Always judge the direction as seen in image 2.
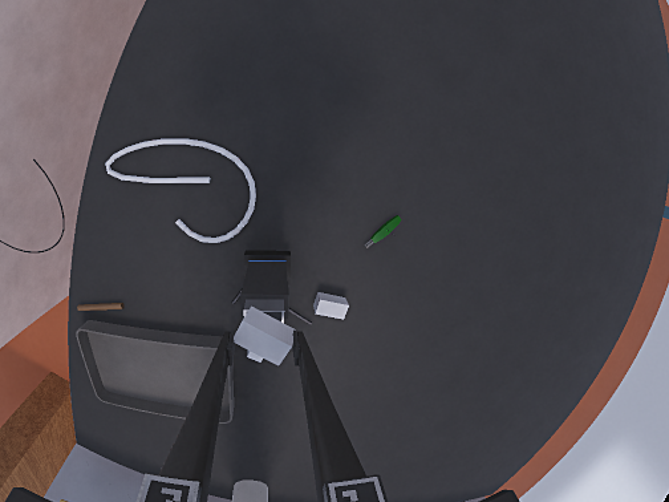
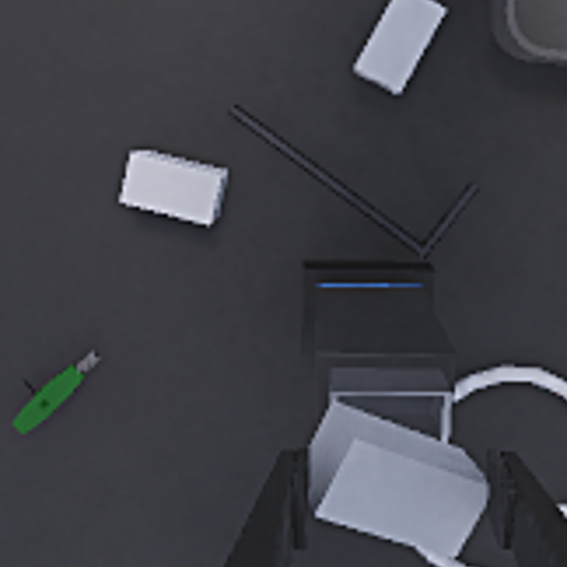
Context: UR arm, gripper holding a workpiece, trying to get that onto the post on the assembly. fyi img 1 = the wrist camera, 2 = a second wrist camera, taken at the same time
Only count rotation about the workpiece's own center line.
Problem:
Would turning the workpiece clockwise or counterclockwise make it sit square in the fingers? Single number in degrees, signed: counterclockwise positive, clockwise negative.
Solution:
26
